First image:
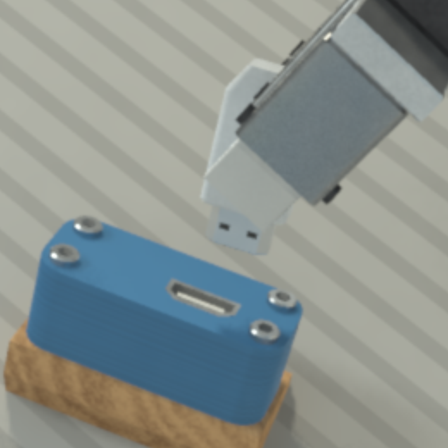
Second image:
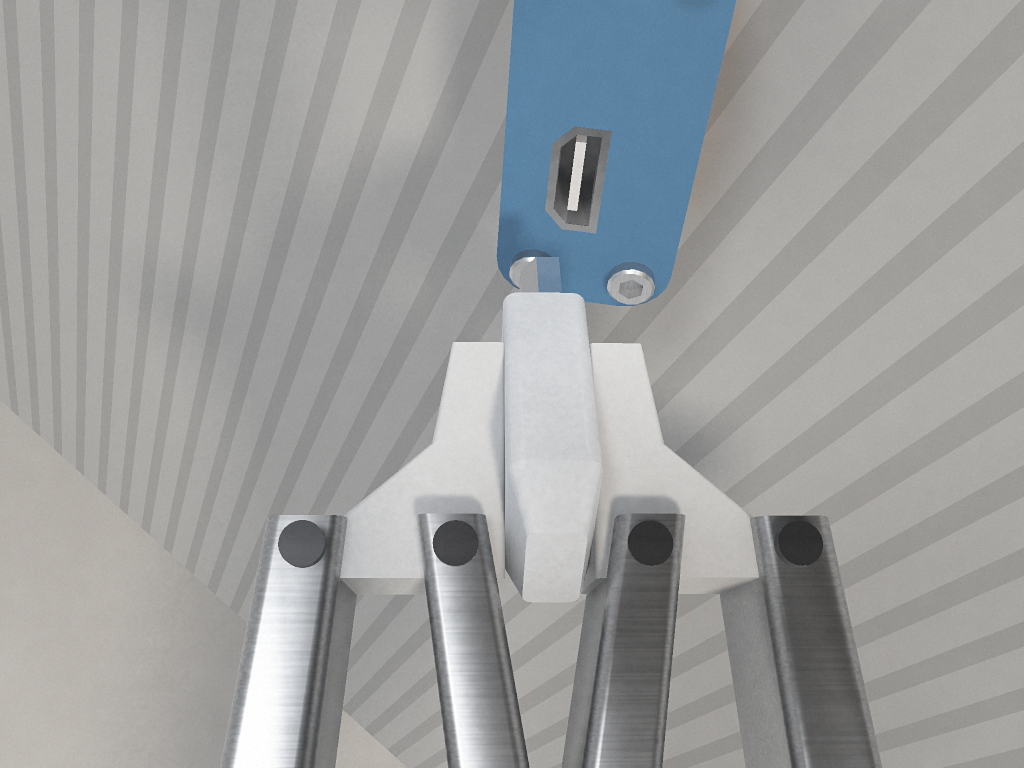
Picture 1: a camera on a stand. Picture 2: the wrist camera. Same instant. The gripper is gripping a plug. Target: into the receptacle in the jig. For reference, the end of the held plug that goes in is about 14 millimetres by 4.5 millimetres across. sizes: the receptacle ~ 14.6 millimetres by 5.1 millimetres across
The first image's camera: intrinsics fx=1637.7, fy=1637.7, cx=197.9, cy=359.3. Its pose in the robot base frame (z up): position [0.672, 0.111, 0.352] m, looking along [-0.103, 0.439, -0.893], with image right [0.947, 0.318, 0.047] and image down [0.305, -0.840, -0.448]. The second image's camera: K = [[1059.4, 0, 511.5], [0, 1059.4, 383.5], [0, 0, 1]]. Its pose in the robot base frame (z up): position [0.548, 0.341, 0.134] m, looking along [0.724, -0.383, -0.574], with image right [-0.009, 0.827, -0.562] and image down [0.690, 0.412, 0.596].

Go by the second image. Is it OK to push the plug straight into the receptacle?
Not yet. Tilt the plug's rear end 8 degrees left and 3 degrees away from the camera, pivoting on its tip. Shift the plug 2.9 mm right and 4.7 mm towards the camera. Then push it straight in.
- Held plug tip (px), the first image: (236, 245)
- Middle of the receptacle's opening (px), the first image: (201, 299)
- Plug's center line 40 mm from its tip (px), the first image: (279, 69)
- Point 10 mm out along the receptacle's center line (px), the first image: (211, 263)
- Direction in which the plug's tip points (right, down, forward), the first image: [-0.21, 0.86, 0.47]
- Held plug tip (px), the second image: (536, 299)
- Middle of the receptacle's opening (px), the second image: (576, 181)
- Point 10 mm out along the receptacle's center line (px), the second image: (570, 229)
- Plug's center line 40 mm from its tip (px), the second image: (553, 568)
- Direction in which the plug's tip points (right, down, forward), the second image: [-0.02, -0.71, 0.70]
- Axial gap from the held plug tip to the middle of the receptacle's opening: 18.6 mm
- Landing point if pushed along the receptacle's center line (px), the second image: (550, 206)
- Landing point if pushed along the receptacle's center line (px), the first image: (216, 313)
